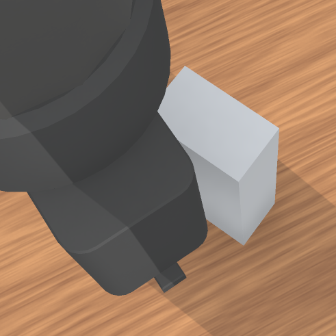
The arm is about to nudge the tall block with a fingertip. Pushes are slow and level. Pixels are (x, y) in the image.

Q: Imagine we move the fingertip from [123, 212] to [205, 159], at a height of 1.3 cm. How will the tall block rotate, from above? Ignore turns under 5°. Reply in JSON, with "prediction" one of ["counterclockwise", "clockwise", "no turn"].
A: {"prediction": "clockwise"}
